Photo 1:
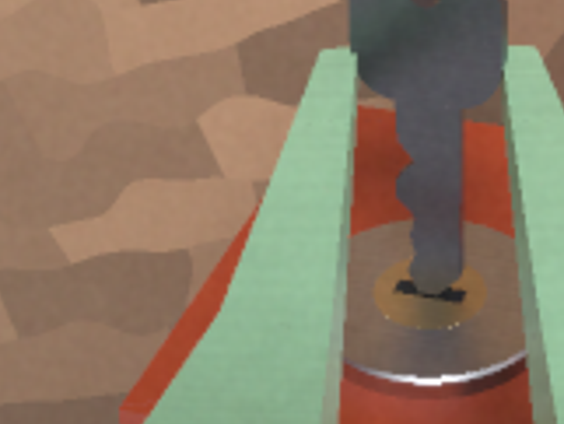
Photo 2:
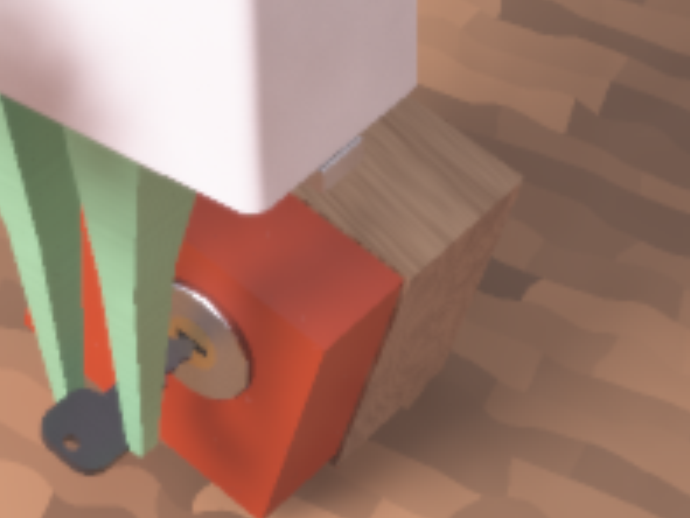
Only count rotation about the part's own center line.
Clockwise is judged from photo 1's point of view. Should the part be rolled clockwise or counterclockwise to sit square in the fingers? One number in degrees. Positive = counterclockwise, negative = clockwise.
16
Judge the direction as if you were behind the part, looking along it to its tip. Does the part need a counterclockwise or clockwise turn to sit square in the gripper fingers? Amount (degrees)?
16° counterclockwise
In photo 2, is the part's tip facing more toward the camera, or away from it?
away
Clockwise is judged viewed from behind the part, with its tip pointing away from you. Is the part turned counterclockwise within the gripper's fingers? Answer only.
no
